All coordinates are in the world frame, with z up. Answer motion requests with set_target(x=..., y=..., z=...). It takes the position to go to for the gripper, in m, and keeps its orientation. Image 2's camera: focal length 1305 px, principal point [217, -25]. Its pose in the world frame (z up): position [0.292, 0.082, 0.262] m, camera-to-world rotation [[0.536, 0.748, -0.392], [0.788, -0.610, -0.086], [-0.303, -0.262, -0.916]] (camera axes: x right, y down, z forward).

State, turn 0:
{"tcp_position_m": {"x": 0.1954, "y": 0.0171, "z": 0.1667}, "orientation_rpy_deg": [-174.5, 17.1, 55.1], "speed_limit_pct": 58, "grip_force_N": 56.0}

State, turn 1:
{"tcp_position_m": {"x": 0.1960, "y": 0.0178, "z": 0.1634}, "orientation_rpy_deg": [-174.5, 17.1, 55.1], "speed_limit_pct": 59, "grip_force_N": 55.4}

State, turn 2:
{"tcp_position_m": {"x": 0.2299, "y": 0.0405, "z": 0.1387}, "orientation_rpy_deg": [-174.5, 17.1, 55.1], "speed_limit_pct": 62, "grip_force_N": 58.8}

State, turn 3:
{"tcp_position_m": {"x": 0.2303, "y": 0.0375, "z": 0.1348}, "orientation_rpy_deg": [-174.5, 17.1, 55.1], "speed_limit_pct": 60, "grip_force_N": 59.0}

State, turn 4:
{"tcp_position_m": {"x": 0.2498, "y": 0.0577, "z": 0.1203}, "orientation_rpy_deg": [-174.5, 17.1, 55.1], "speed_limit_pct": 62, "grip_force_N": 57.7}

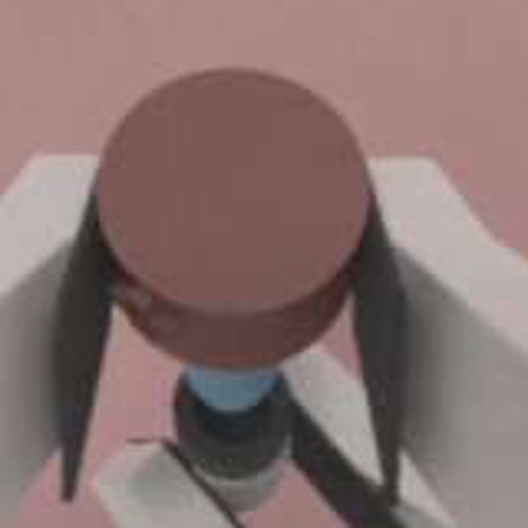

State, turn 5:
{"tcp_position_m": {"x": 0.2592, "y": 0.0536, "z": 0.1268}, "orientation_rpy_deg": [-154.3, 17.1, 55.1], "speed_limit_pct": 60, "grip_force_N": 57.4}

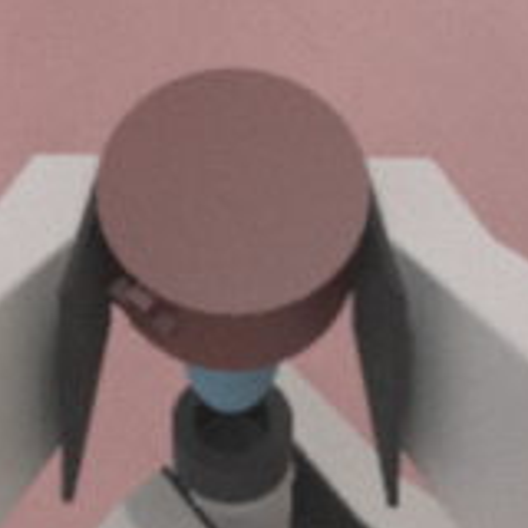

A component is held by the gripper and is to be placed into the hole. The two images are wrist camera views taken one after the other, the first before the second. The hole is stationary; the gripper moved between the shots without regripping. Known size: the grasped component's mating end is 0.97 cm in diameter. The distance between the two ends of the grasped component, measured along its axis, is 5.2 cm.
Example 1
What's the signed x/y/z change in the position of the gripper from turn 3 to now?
{"x": 0.0289, "y": 0.0161, "z": -0.0080}
